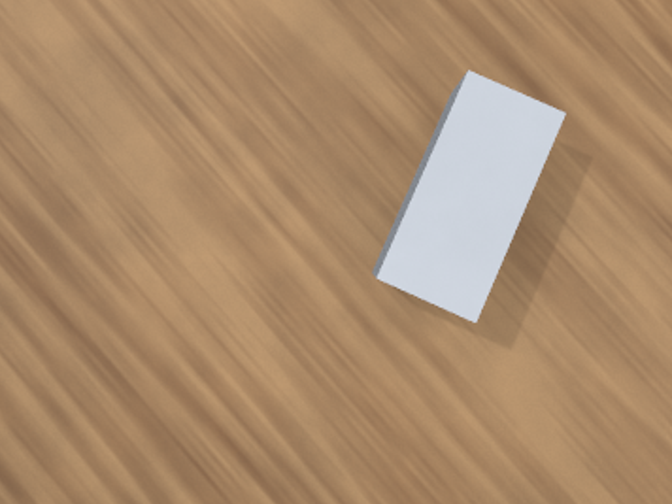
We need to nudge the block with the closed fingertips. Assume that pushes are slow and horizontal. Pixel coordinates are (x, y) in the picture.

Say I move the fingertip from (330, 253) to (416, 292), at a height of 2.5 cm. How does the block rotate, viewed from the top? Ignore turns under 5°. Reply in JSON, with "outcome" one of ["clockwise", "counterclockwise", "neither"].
{"outcome": "counterclockwise"}
